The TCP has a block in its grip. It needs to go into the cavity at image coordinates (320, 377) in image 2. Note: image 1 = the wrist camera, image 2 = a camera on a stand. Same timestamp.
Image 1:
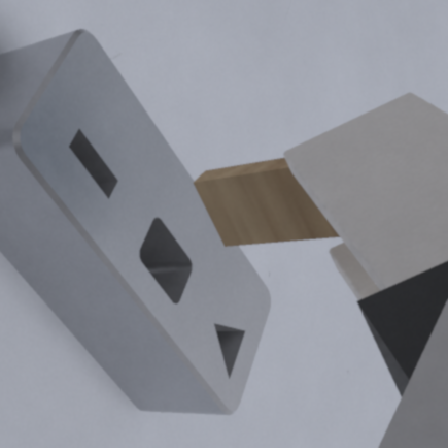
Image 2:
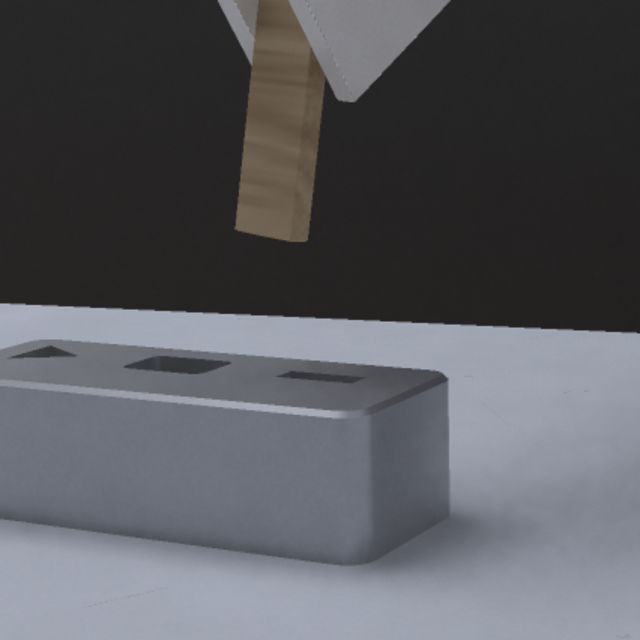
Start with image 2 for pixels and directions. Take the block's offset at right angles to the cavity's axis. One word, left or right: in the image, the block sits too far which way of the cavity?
left

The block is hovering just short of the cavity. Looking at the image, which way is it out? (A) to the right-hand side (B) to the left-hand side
B

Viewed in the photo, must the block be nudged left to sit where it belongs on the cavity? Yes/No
No

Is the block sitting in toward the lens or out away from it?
out

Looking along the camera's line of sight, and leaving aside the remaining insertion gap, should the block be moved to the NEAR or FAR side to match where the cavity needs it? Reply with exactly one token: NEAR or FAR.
NEAR

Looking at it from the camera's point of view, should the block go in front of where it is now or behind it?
front

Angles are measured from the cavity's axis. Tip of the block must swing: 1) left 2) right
2

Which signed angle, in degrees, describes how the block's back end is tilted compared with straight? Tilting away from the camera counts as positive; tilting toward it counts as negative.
+3°
